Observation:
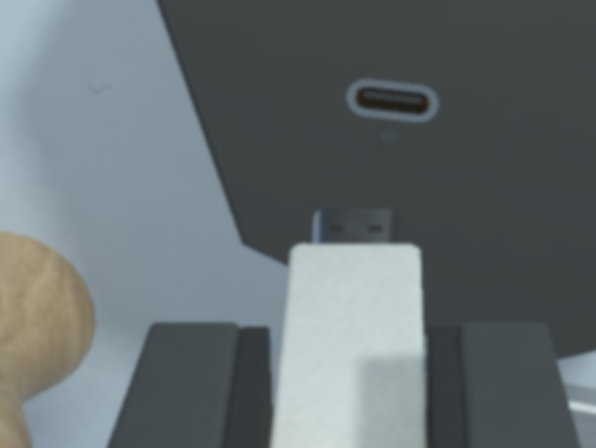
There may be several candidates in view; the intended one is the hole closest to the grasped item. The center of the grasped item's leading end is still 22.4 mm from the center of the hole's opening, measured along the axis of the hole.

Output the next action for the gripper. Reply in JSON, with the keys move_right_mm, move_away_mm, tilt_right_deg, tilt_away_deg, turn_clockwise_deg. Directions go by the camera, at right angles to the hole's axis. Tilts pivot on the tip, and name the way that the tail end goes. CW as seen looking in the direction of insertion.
{"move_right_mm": 2.6, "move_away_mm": -1.7, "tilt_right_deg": -3, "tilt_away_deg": -6, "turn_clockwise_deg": 6}
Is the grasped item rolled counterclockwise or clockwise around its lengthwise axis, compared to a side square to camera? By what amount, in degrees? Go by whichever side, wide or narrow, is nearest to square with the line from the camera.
2° counterclockwise
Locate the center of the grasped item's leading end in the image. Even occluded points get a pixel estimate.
(357, 217)
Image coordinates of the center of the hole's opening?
(392, 100)
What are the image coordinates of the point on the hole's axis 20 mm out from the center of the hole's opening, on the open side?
(385, 191)
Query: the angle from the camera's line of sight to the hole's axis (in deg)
26
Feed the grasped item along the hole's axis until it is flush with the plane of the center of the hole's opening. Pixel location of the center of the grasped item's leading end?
(368, 111)
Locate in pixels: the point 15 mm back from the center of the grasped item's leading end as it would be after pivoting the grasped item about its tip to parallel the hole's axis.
(346, 311)
